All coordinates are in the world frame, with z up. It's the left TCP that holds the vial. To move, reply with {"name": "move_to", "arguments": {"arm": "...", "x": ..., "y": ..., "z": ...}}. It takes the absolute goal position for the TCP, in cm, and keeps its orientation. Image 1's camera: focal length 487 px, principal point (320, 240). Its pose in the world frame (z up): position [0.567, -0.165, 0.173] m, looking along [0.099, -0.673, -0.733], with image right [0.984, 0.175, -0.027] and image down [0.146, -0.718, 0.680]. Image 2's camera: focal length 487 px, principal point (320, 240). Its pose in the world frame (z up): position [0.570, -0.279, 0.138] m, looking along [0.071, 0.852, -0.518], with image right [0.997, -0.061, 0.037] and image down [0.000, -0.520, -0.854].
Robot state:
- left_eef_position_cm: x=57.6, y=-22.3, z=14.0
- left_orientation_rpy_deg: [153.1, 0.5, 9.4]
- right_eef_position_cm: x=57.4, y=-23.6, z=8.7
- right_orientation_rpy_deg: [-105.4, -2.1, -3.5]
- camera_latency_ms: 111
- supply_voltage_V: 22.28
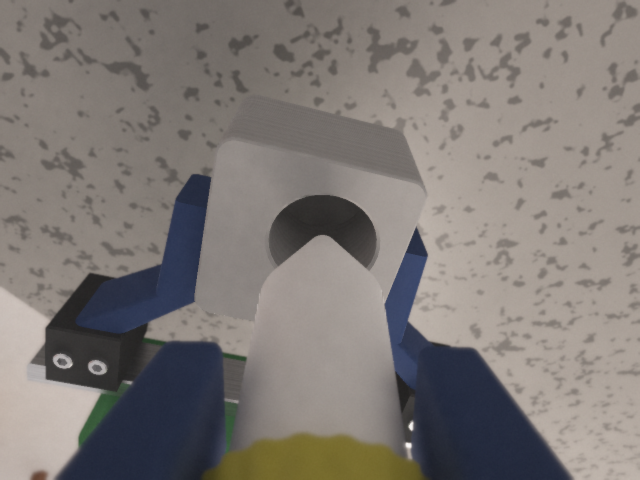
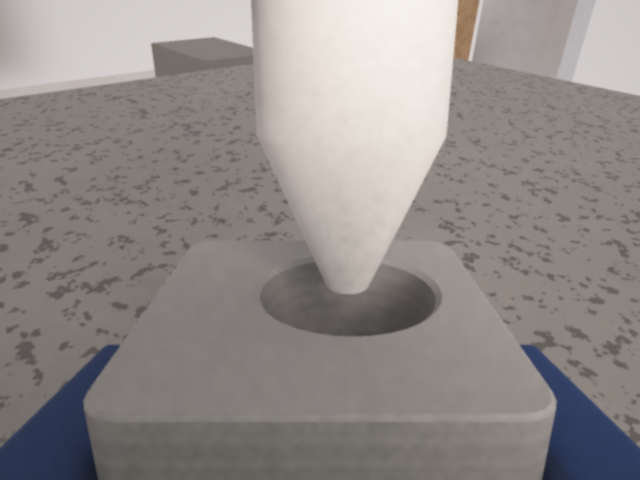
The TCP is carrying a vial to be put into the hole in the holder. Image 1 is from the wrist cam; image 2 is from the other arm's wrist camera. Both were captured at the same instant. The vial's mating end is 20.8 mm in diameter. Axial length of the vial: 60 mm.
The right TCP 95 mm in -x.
{"name": "move_to", "arguments": {"arm": "right", "x": 47.9, "y": -23.6, "z": 8.7}}
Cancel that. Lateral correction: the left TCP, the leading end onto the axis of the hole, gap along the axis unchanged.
{"name": "move_to", "arguments": {"arm": "left", "x": 57.6, "y": -22.3, "z": 14.0}}
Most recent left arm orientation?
[153.1, 0.5, 9.4]
